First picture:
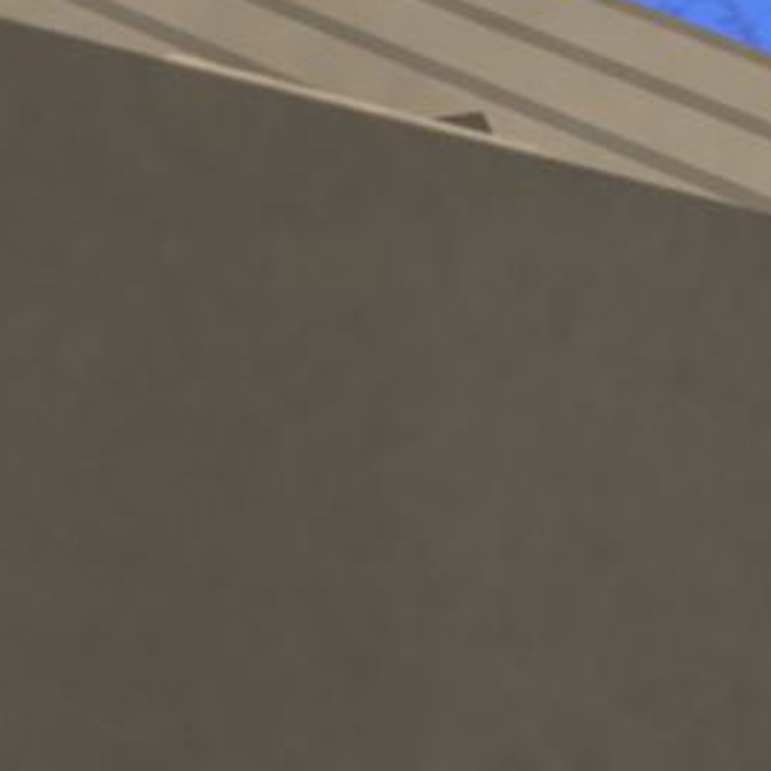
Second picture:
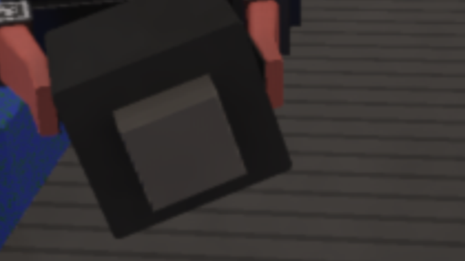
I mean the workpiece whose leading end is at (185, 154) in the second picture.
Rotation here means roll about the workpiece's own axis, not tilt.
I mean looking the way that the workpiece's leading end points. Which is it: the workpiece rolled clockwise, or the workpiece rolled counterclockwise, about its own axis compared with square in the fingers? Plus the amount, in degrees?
16.8° clockwise
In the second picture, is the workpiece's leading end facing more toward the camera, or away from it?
Toward
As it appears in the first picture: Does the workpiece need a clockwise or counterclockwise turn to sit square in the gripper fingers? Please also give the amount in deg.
16.8° counterclockwise
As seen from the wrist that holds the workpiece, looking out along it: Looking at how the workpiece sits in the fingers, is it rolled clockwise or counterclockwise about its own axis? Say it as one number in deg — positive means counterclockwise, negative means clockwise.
-16.8
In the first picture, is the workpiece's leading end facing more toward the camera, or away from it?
Away
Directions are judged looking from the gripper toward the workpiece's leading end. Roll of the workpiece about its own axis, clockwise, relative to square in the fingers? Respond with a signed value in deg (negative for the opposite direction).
16.8
